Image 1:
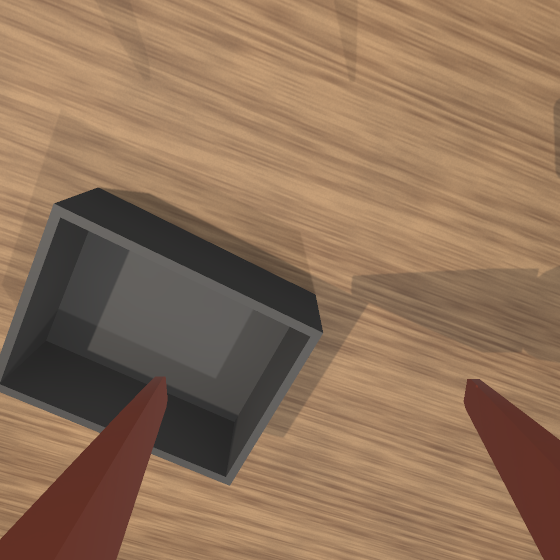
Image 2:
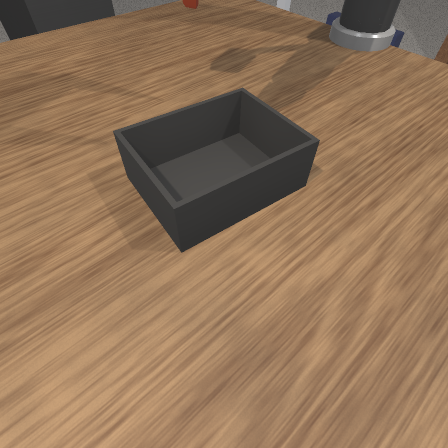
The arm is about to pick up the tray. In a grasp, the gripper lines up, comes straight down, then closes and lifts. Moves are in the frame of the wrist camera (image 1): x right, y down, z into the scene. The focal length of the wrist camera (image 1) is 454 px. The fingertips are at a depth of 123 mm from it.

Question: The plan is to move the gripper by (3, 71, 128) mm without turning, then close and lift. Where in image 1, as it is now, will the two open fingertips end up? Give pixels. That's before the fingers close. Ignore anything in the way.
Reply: (229, 461) and (375, 462)

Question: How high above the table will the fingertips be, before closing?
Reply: 16 mm

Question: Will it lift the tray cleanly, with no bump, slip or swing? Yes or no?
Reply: No

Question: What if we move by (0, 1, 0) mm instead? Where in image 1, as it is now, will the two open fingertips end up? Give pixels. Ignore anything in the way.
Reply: (166, 393) and (465, 395)
